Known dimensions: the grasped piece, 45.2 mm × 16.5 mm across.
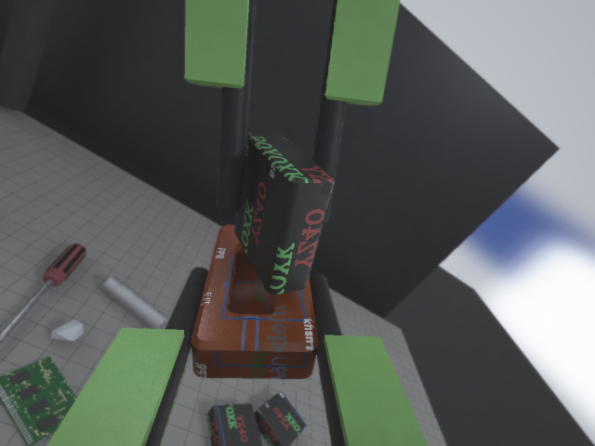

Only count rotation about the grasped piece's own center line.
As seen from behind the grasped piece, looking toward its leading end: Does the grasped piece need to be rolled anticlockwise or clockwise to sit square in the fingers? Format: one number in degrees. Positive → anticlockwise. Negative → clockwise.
-27
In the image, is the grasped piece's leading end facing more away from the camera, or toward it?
away
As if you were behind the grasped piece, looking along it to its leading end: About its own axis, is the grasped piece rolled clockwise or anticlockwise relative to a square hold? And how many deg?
anticlockwise, 27°
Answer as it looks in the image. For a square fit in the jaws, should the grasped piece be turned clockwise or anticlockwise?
clockwise
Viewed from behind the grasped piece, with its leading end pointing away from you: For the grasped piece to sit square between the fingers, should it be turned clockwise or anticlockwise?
clockwise
